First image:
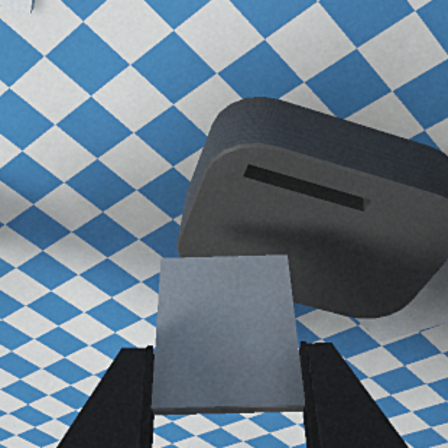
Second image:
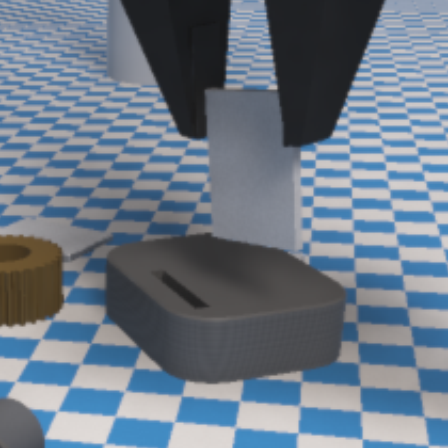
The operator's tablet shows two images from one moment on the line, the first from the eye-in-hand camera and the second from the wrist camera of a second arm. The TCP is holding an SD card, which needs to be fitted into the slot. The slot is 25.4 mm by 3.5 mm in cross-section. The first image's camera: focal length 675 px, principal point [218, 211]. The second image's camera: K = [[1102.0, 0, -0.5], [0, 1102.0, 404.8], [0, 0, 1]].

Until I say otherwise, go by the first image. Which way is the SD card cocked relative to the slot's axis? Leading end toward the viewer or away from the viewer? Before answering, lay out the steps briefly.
If it were straight, the SD card would be seen about 50° from end-on
It's seen about 48° from end-on
Its tail end leans 50 - 48 = 2° toward the viewer, so its leading end points away from the viewer
So: away

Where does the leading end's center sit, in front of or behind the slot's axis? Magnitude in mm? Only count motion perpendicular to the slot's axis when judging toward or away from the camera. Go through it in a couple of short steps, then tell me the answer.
The first image: leading end at [224, 259], slot at [307, 188]
The second image: leading end at [255, 243], slot at [178, 288]
Let g be the gap along the axis, d the offset away from the first image's camera, and s the offset to the right in the first image
s ≈ -15.0 mm
In the first image it looks 13.7 mm out along the axis: 0.68 g + 0.73 d + 0.06 s = 13.7
In the second image it looks 10.0 mm out along the axis: 0.94 g + 0.23 d + 0.26 s = 10.0
Solving: g = 12.8 mm, d = 8.1 mm
So: behind, 8.1 mm

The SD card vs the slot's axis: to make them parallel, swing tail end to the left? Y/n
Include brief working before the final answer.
Leading end at [224, 259]
30 mm back along its center line: [228, 399]
If it were straight, that would be at [206, 401]
The difference has a component of 21.4 px to the right
At about 6.27 px/mm, that's 21.4 / 6.27 = 3.4 mm
Its tail end leans asin(3.4 / 30) = 7° that way, so its leading end points to the left
So: yes

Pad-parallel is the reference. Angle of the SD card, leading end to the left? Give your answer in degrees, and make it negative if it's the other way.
0

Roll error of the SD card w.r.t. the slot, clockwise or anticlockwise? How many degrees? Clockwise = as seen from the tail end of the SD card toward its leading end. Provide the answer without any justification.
anticlockwise, 18 degrees

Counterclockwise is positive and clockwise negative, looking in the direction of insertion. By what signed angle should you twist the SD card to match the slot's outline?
-18°

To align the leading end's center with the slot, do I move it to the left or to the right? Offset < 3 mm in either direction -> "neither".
right

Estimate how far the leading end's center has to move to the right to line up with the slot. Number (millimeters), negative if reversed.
15.0
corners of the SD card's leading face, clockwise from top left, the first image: [160, 257], [287, 254], [286, 261], [161, 264]
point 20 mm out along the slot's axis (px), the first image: [306, 267]
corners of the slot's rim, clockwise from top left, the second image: [149, 271], [162, 269], [210, 306], [195, 308]
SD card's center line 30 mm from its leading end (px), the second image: [250, 99]
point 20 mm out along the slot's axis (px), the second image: [182, 202]
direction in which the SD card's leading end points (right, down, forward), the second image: [0.12, 0.92, 0.37]
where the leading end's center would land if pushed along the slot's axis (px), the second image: [251, 299]
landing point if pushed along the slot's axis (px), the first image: [230, 211]

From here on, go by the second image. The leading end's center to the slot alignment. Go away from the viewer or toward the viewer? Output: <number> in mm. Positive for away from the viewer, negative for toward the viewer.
5.3

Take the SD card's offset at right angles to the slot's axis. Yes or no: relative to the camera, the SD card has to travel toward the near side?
No
